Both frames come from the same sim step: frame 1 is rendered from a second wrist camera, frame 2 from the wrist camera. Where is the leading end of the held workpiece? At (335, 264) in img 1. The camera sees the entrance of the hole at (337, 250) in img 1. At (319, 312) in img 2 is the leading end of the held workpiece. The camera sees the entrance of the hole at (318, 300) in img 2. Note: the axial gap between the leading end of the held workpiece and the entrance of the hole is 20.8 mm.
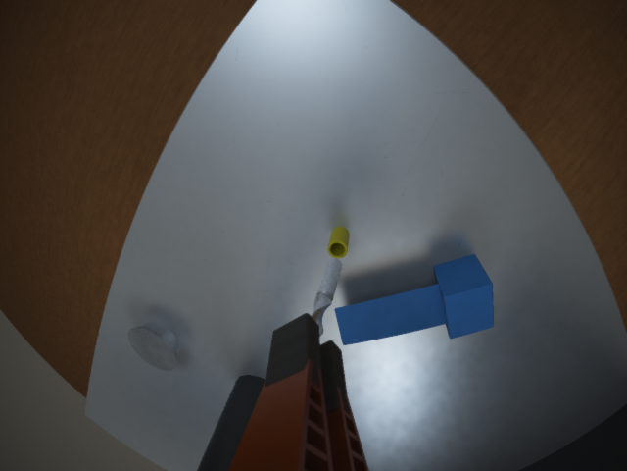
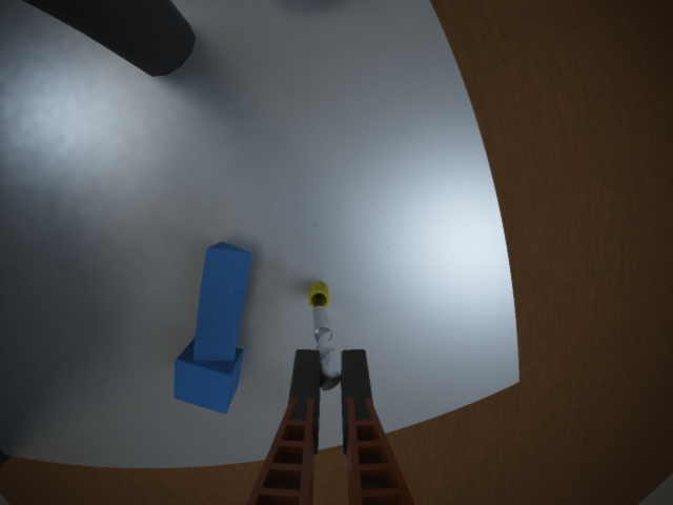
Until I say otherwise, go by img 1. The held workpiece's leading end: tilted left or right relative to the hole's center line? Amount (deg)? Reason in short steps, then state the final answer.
Leading end at (335, 264)
50 mm back along its center line: (319, 312)
If it were straight, that would be at (325, 315)
The difference has a component of 6.0 px left
At about 2.02 px/mm, that's 6.0 / 2.02 = 3.0 mm
Its back end leans asin(3.0 / 50) = 3° that way, so its leading end points right
Answer: 3° right
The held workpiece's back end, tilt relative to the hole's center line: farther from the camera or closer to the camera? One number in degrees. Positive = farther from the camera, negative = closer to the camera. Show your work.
If it were straight, the held workpiece would be seen about 31° from end-on
It's seen about 30° from end-on
Its back end leans 31 - 30 = 1° closer to the camera, so its leading end points farther from the camera
Answer: -1
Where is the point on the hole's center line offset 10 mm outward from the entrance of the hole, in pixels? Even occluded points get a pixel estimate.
(336, 257)
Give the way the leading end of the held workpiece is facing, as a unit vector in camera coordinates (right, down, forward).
[0.23, -0.39, 0.89]
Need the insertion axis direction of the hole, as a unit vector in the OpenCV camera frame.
[0.17, -0.42, 0.89]
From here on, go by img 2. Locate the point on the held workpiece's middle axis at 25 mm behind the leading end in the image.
(321, 326)
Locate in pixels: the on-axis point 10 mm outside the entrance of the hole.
(318, 305)
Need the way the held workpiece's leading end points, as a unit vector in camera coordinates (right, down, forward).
[-0.09, -0.13, 0.99]
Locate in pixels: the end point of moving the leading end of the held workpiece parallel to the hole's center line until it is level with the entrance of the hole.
(319, 301)
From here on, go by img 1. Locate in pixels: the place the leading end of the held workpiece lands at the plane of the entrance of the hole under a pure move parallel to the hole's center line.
(338, 249)
